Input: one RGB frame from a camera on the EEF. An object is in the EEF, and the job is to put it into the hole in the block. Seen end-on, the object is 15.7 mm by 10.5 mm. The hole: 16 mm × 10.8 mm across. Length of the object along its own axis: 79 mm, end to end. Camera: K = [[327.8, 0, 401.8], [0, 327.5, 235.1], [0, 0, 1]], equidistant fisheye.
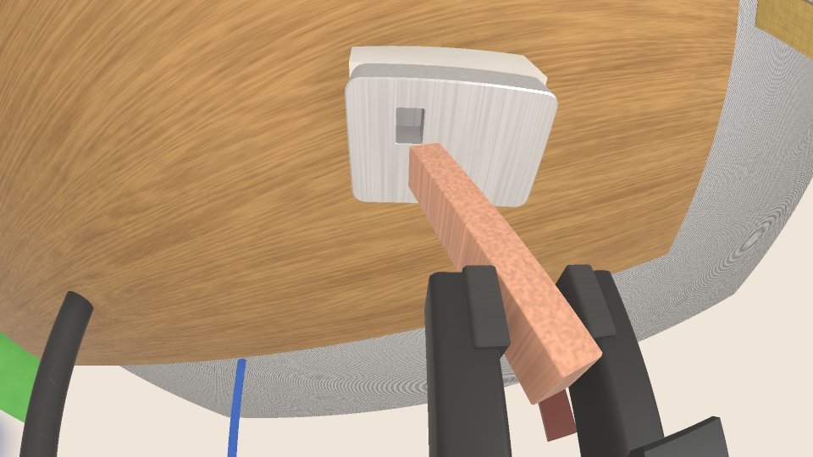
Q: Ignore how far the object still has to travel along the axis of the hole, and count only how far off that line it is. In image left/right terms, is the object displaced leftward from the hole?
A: No
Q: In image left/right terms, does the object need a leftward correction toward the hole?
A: Yes
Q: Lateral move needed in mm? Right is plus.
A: -4.0 mm
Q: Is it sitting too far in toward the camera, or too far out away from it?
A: Too far out away from it
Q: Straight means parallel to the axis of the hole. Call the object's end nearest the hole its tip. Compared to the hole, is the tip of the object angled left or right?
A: Left.
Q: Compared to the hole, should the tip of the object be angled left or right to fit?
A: Right.
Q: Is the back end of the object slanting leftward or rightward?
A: It slants rightward.
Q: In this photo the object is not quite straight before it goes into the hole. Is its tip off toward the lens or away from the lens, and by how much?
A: Away from the lens, 2°
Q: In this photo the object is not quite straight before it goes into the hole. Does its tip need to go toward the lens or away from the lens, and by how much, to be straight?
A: Toward the lens, 2°
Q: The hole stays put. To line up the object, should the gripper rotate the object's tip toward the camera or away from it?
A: Rotate the tip 2° toward the camera.
